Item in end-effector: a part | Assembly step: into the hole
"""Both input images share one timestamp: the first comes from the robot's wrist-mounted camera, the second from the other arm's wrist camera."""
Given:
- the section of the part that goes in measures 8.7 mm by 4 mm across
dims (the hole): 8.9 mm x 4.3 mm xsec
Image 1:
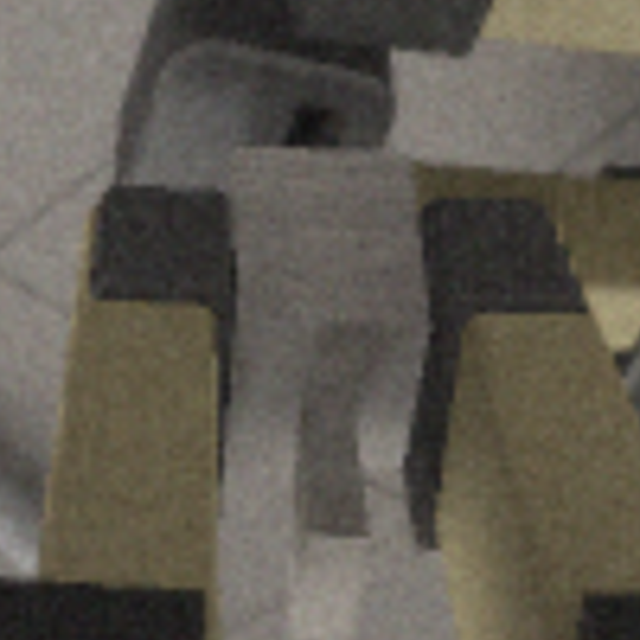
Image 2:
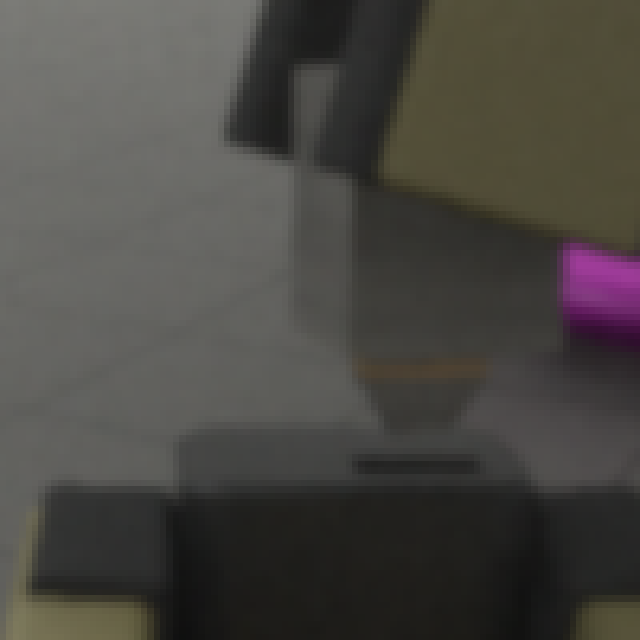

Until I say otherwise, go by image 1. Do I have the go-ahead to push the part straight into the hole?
Not yet. Twist the part 13° clockwise, as seen from its rear end. Then guide it straight in.

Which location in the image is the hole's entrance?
(308, 150)

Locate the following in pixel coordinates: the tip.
(309, 170)

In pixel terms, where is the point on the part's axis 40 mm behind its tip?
(328, 572)

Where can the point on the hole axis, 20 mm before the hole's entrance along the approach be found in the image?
(315, 325)

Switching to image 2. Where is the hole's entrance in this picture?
(416, 465)

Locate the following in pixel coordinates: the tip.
(418, 430)

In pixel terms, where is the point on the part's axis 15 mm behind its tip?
(426, 213)

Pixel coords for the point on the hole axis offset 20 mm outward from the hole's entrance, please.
(426, 176)

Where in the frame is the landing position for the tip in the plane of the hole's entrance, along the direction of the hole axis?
(416, 465)

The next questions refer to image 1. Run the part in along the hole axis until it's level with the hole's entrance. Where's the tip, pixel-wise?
(309, 150)
